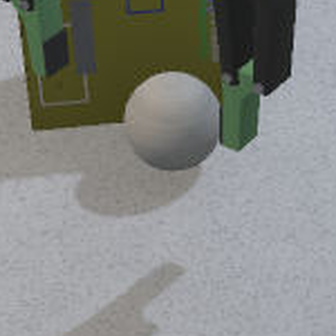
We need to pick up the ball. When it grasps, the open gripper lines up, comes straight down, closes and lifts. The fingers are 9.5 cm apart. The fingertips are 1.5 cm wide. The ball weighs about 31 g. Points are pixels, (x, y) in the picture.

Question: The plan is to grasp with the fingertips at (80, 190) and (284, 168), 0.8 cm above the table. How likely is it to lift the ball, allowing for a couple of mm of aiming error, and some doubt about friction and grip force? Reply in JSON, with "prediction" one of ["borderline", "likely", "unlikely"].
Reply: {"prediction": "unlikely"}
